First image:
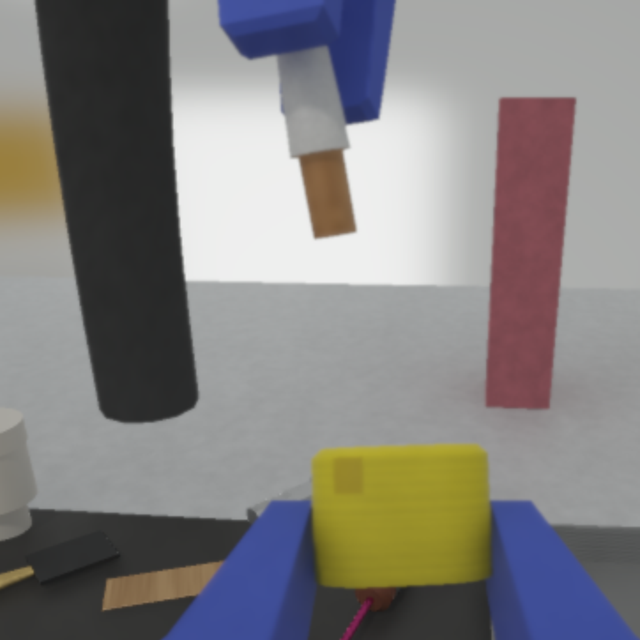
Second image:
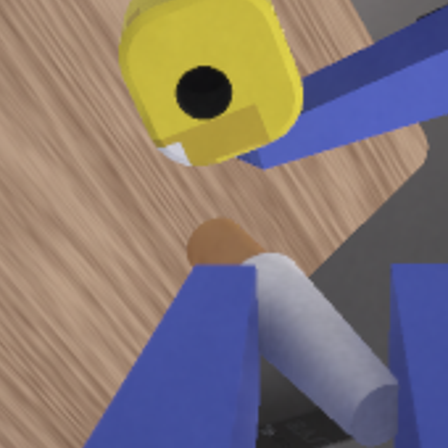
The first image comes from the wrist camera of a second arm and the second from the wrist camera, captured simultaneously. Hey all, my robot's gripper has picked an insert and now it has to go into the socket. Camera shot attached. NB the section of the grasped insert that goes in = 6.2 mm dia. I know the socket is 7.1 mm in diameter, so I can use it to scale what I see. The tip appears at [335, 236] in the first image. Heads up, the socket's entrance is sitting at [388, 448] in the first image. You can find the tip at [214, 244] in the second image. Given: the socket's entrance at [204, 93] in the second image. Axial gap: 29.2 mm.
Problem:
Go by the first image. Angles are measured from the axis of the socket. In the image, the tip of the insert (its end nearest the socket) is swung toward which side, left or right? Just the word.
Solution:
right

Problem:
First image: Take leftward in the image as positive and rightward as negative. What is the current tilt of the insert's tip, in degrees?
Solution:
-8°

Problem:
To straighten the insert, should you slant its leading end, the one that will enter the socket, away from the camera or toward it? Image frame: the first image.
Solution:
toward

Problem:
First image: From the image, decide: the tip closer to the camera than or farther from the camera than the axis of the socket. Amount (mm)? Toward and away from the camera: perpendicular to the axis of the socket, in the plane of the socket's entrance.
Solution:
Farther, 2.1 mm

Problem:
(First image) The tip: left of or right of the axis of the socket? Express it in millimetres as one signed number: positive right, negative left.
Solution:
-6.1

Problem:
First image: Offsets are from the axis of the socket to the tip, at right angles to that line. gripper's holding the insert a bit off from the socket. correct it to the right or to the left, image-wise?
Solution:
to the right
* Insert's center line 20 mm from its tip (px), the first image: [306, 77]
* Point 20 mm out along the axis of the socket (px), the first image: [383, 298]
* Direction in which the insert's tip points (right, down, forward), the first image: [0.16, 0.94, 0.30]
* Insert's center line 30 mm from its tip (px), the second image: [372, 406]
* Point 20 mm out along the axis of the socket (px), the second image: [209, 151]
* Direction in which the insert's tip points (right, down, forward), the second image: [-0.48, -0.33, 0.81]
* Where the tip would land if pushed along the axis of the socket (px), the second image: [205, 141]
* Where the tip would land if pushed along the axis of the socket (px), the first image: [342, 450]

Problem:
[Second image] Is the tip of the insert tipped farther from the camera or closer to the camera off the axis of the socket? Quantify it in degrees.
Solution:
Closer, 3°

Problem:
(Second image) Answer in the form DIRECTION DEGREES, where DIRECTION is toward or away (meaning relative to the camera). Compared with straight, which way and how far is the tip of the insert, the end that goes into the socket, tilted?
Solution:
toward 3
